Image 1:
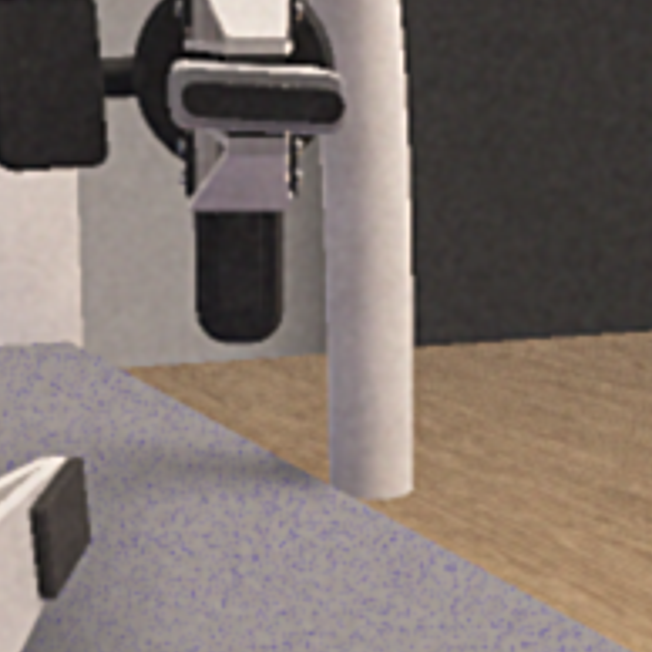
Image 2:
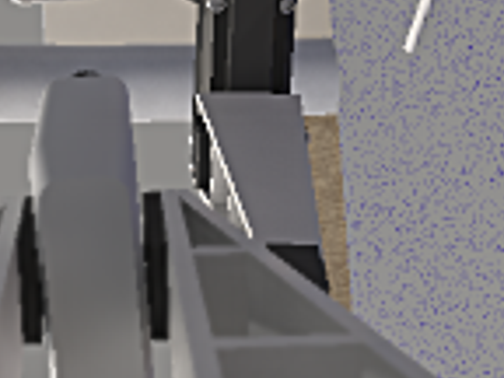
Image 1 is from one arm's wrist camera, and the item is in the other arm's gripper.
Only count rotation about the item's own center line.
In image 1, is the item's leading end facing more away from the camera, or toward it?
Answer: Toward
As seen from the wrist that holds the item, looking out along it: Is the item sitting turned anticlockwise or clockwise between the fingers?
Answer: Anticlockwise
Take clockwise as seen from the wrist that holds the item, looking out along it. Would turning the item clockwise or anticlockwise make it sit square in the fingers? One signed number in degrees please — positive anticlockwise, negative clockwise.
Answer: -3
